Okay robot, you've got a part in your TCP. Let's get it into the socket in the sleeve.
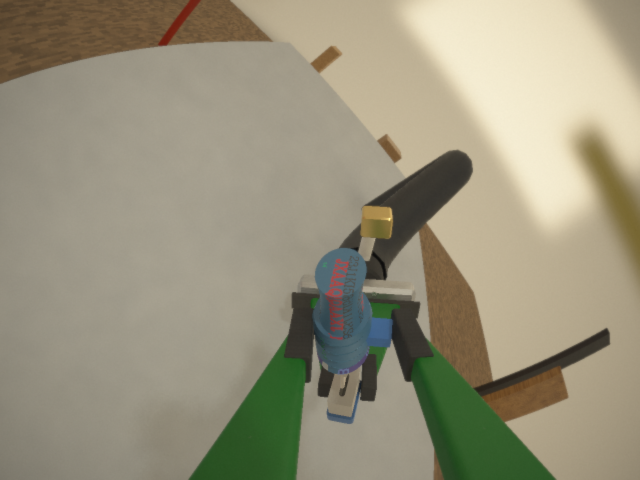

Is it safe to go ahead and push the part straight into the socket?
No. Twist the part 4 degrees clockwise, as seen from its tail end. Then push it straight in.
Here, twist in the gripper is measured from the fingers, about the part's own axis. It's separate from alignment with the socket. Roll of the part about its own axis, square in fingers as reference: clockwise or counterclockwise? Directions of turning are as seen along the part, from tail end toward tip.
clockwise
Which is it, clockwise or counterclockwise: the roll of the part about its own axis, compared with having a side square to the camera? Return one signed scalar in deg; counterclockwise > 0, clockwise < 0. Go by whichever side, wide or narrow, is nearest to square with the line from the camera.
-10
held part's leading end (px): (344, 377)
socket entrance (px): (344, 384)
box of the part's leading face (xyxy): [340, 367, 347, 388]
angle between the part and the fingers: 68 degrees
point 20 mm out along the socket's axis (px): (343, 369)
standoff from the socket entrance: 10 mm
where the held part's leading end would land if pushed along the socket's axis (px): (344, 384)
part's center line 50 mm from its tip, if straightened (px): (342, 328)
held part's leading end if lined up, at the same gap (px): (344, 377)
